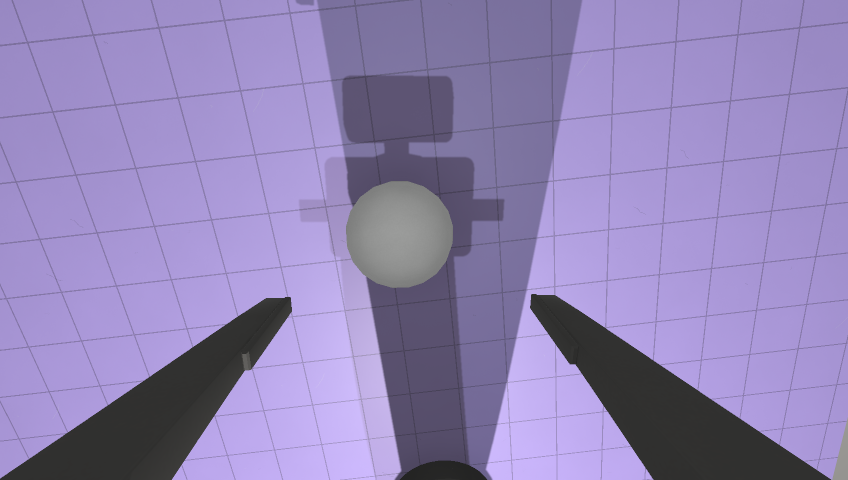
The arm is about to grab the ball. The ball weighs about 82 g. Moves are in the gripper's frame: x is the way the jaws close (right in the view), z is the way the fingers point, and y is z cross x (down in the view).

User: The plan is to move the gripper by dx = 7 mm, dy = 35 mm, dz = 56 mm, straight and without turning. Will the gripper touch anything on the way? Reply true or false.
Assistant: false
